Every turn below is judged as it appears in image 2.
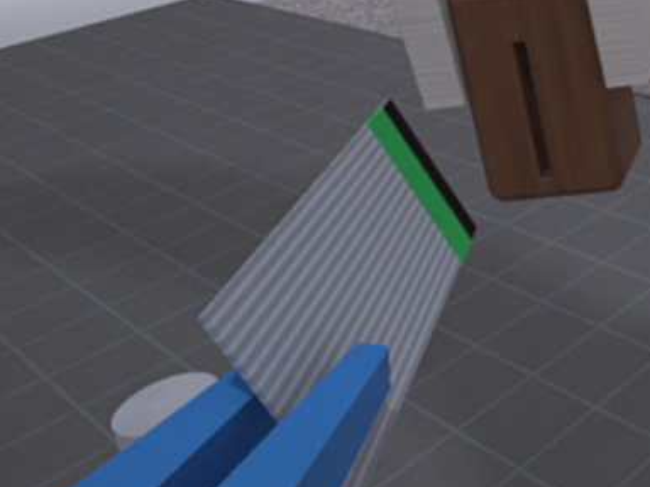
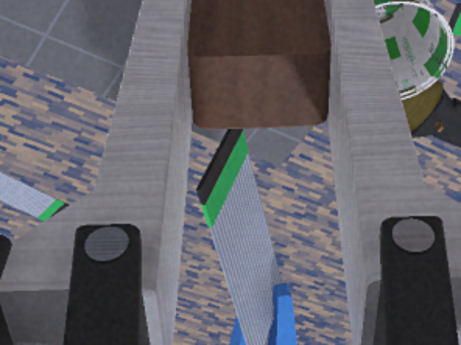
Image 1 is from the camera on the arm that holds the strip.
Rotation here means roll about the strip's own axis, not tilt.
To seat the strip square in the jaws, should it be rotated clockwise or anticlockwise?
anticlockwise
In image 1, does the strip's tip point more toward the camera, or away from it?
away
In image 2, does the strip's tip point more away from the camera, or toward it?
toward
